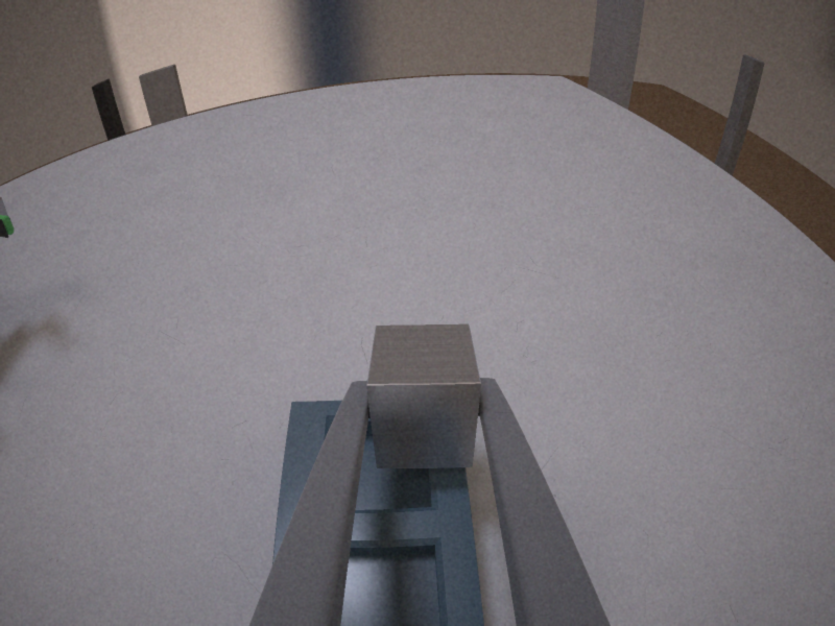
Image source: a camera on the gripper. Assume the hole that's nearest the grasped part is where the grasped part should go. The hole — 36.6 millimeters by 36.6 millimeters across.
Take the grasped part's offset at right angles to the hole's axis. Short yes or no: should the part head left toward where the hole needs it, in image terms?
Yes
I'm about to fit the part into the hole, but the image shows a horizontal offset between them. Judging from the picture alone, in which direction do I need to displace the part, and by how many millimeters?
Left, 17.2 mm.
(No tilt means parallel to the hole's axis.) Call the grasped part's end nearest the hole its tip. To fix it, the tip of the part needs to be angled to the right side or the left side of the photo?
It needs to be angled to the right side.
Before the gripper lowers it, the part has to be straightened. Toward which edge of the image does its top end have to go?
Left
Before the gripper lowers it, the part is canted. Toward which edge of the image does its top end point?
Right
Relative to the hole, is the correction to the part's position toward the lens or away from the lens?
Toward the lens
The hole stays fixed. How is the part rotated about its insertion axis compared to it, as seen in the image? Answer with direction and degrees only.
clockwise 3 degrees
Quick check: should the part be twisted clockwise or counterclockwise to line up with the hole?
counterclockwise
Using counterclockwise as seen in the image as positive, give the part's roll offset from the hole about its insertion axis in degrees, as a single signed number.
-3
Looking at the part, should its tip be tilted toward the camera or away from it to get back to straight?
away
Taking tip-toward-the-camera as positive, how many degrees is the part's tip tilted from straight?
14 degrees
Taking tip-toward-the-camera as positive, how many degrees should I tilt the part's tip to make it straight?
-14 degrees
